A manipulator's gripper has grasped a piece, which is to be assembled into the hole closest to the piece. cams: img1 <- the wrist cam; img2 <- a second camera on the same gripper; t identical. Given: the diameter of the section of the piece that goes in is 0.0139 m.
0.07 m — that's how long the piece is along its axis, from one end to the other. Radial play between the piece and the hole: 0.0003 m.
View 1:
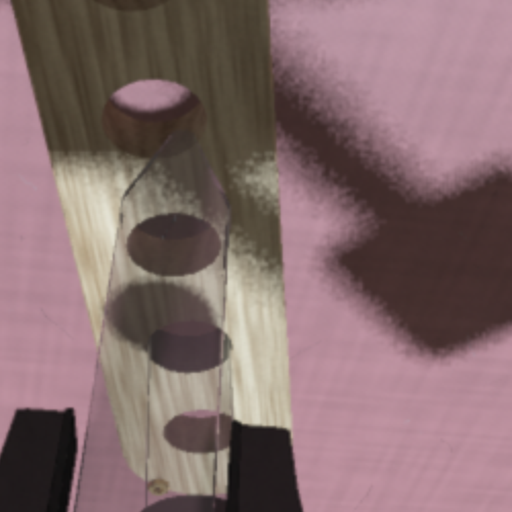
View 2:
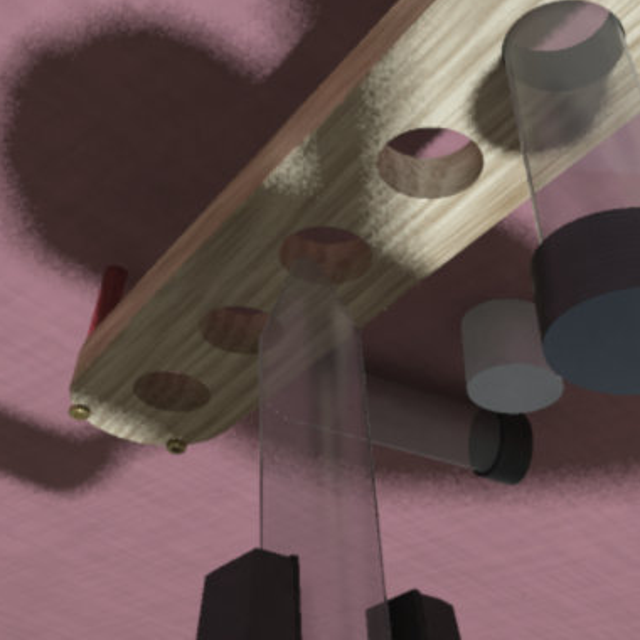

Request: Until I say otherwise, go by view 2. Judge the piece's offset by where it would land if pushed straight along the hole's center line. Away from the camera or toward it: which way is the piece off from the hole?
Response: toward
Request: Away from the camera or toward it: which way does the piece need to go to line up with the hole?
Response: away
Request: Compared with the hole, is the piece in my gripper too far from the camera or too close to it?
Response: It's too close to the camera.
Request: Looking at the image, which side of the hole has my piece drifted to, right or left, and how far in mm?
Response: Left, 2.9 mm
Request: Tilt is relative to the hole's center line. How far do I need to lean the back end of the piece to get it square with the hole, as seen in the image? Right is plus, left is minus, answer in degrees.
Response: -6°
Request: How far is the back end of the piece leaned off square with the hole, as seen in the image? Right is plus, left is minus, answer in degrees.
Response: 6°
